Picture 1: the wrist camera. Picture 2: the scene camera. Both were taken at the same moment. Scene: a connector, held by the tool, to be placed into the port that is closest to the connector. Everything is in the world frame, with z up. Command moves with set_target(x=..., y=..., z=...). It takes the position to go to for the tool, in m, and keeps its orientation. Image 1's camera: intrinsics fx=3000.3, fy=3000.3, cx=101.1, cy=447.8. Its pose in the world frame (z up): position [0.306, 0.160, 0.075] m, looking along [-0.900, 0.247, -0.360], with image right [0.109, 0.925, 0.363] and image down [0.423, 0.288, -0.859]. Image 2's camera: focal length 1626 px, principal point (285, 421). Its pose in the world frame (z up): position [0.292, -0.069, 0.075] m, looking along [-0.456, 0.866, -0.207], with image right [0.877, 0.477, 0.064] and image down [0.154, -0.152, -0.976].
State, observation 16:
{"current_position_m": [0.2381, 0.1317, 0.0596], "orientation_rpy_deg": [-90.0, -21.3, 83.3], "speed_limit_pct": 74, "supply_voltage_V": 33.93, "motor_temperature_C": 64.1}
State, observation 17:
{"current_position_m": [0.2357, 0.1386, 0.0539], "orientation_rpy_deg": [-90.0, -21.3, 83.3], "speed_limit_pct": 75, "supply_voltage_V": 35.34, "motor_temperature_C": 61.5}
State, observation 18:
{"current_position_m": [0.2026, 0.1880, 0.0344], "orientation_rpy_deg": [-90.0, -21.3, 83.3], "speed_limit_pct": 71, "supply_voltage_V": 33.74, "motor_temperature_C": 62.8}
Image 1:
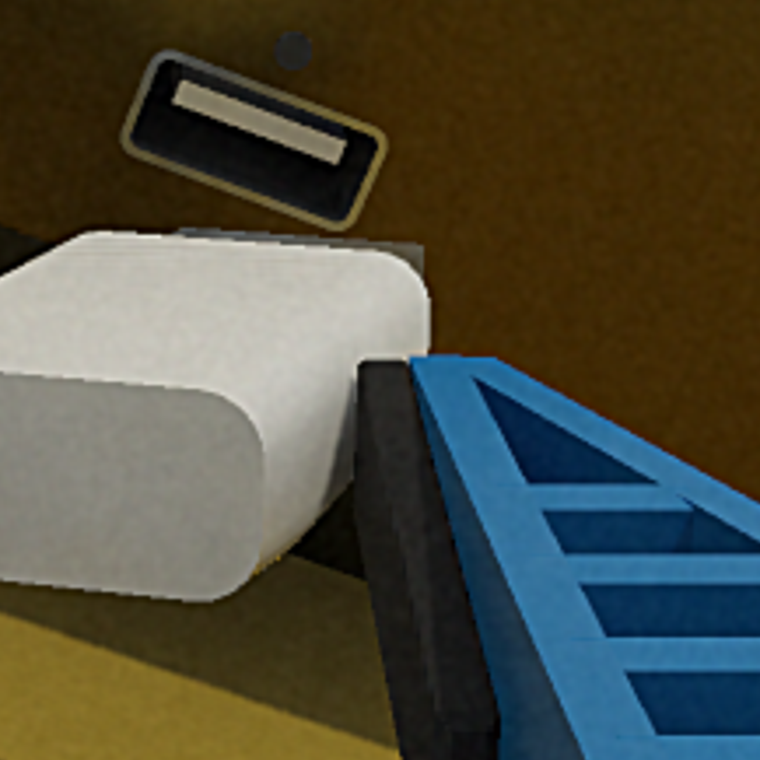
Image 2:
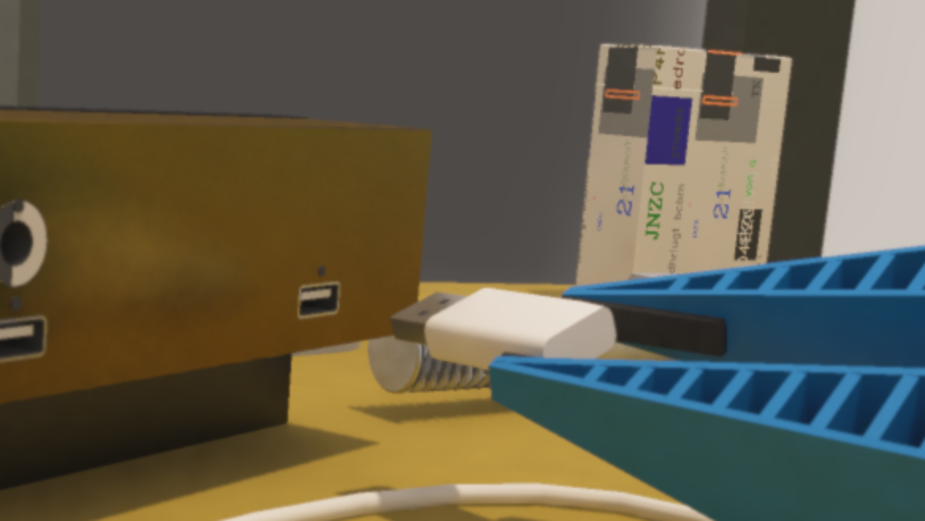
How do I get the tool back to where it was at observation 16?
set_target(x=0.2381, y=0.1317, z=0.0596)

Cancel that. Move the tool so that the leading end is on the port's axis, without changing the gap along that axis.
set_target(x=0.2024, y=0.1866, z=0.0347)
